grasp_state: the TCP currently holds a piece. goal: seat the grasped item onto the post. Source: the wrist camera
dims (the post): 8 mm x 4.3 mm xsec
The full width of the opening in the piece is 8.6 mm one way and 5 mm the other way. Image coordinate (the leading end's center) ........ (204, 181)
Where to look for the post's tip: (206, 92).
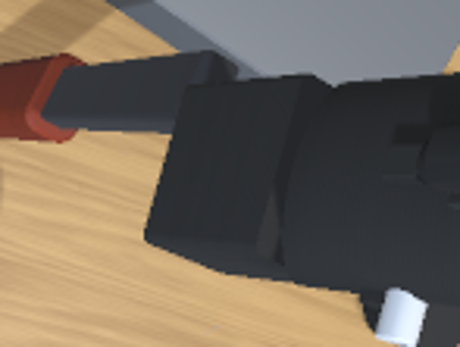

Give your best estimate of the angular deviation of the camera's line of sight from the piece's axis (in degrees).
46
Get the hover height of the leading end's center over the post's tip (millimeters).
8
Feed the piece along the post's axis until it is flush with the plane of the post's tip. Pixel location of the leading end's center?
(161, 175)
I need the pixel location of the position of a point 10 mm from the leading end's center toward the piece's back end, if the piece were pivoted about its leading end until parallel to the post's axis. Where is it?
(270, 189)
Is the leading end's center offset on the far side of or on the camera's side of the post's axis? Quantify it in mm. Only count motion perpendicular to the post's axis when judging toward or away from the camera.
4 mm to the camera's side
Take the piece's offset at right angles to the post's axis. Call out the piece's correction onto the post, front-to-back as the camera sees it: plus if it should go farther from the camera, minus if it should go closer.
+4 mm
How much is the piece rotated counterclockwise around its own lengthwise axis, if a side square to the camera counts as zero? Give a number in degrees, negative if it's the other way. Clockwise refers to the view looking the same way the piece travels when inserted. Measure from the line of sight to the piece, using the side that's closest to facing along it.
-18
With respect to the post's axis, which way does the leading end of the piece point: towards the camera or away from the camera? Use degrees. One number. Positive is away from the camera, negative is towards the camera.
-16
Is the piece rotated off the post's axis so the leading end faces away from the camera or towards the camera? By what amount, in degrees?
16° towards
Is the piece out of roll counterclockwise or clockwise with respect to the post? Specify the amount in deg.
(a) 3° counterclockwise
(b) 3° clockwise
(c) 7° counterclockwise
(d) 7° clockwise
c
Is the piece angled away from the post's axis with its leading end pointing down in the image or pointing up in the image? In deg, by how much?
3° down
